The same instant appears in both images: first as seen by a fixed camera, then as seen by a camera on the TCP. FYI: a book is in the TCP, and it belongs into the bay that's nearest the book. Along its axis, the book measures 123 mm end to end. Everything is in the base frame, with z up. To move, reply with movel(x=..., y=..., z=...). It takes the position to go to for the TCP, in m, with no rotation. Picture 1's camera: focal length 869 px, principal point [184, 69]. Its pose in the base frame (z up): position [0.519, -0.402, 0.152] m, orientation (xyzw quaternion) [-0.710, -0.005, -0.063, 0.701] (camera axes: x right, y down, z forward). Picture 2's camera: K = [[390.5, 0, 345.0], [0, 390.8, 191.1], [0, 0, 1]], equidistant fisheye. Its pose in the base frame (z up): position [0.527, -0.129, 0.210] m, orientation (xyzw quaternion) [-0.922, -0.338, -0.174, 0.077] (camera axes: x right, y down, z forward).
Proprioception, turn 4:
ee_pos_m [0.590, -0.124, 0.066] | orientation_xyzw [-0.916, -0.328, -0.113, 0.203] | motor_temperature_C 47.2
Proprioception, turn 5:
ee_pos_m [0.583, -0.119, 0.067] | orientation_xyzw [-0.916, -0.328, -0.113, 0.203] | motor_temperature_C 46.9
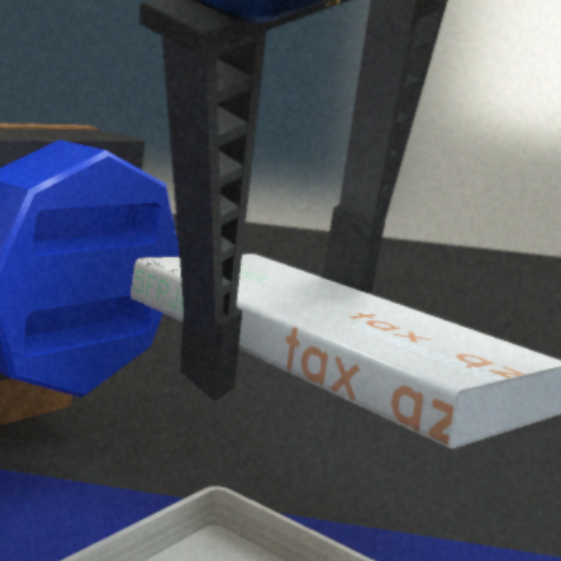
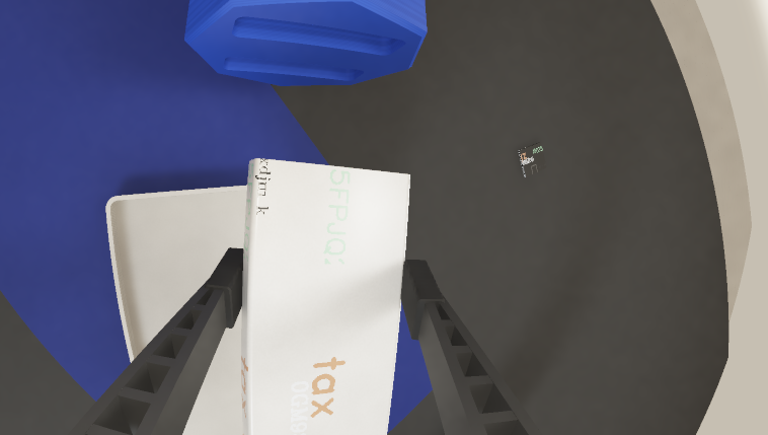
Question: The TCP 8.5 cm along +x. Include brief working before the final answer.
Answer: Now at [0.583, -0.119, 0.067]
Move by [0.085, 0.000, 0.000]
x: 0.583 + 0.085 = 0.668
y: -0.119 + 0.000 = -0.119
z: 0.067 + 0.000 = 0.067
=> movel(x=0.668, y=-0.119, z=0.067)

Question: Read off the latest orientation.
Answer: [-0.916, -0.328, -0.113, 0.203]

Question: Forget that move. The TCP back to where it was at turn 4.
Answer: movel(x=0.590, y=-0.124, z=0.066)
